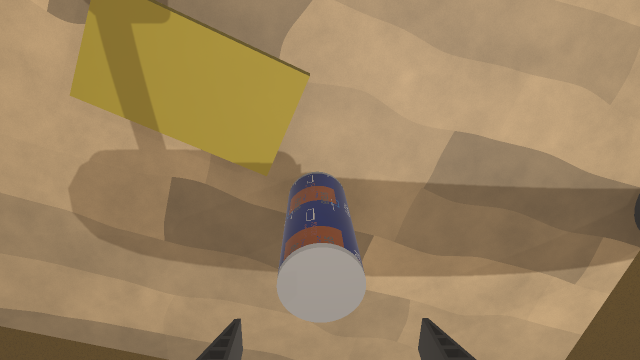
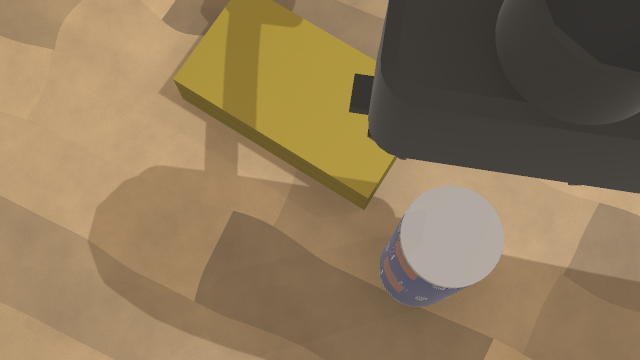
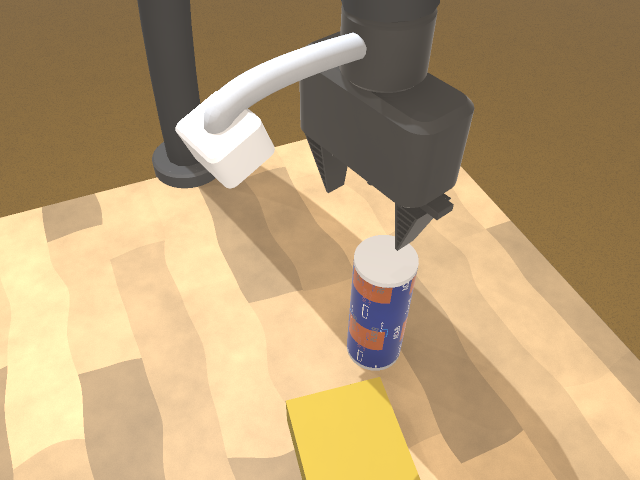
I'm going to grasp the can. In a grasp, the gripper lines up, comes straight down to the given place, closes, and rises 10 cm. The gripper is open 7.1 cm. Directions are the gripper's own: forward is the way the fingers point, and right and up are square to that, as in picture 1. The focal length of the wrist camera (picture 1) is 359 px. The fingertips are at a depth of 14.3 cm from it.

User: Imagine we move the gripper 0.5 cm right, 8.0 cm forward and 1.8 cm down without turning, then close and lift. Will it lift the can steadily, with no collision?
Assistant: Yes.

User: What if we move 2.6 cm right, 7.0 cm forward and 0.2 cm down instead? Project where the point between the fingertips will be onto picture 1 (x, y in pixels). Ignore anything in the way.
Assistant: [368, 248]

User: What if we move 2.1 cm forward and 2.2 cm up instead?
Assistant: [330, 257]
